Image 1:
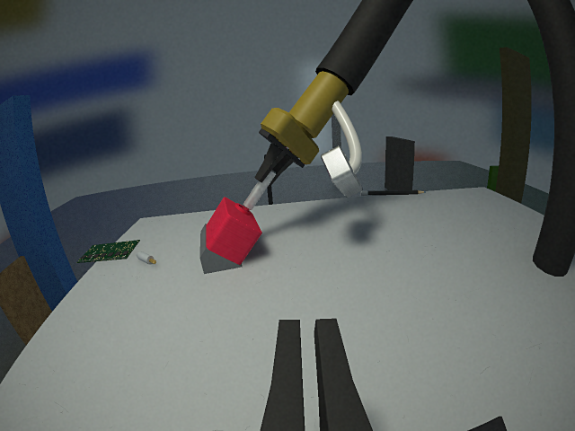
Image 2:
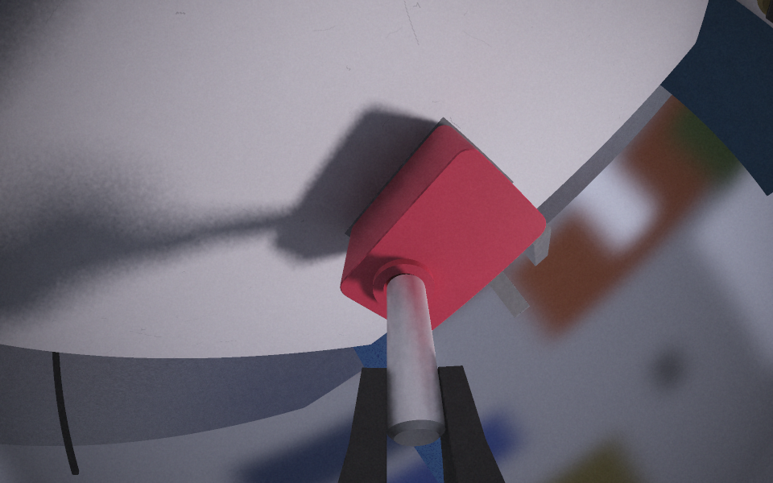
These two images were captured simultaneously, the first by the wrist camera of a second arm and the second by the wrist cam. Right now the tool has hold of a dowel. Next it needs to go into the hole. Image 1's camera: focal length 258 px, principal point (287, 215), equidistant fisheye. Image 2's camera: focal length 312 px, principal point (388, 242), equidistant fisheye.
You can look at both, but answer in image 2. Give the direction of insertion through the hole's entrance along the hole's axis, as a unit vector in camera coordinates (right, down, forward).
[0.00, -0.51, 0.86]
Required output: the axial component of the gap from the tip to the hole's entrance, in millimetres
3.1
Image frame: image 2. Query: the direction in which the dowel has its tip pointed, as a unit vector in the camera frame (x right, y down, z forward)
[0.00, -0.51, 0.86]
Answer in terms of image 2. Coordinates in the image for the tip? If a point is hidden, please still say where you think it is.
(405, 286)
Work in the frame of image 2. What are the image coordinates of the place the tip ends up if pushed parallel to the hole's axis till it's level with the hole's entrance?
(405, 281)
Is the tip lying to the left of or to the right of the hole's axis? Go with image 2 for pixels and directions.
right
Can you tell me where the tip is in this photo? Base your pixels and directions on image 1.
(247, 207)
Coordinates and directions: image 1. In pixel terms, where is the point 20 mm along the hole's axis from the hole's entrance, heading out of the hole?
(252, 195)
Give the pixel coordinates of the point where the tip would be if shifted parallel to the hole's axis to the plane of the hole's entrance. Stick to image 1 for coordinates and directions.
(245, 209)
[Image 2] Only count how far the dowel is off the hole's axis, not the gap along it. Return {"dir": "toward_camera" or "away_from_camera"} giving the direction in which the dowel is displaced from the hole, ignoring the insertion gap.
{"dir": "toward_camera"}
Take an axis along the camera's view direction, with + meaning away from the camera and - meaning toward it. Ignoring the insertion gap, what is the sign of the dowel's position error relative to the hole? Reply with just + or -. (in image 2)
-
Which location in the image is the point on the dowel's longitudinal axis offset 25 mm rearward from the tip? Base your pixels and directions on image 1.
(258, 191)
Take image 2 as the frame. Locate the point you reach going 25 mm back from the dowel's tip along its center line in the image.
(409, 339)
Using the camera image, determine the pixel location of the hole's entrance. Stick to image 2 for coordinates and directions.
(403, 289)
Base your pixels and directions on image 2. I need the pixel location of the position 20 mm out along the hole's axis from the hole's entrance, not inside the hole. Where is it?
(406, 328)
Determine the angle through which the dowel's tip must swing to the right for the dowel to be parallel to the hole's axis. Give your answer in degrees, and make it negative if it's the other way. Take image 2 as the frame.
0
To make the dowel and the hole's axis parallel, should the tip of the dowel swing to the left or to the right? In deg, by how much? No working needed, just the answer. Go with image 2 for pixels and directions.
0°
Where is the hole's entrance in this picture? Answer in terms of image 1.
(243, 208)
